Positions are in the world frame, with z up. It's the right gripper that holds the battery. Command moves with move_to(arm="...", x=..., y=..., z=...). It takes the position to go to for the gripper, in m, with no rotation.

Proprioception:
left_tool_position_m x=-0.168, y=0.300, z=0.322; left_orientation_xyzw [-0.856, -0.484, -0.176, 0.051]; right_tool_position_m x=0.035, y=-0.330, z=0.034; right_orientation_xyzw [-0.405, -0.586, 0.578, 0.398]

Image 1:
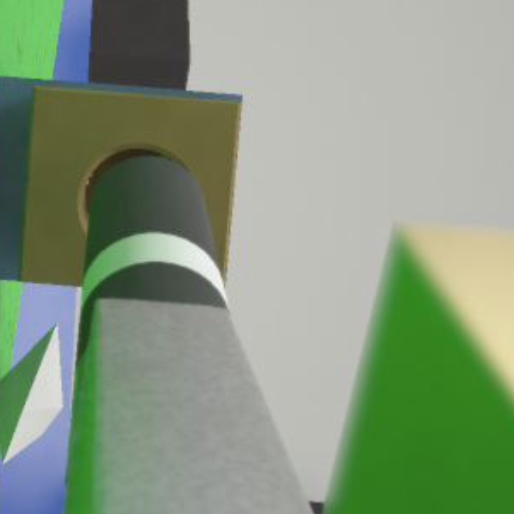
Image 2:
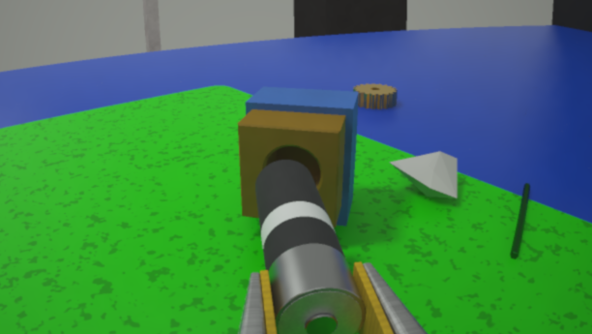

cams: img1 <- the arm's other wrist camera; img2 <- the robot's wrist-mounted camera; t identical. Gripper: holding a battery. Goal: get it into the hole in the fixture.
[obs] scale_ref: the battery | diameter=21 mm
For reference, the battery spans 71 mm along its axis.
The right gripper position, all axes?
x=0.035, y=-0.330, z=0.034
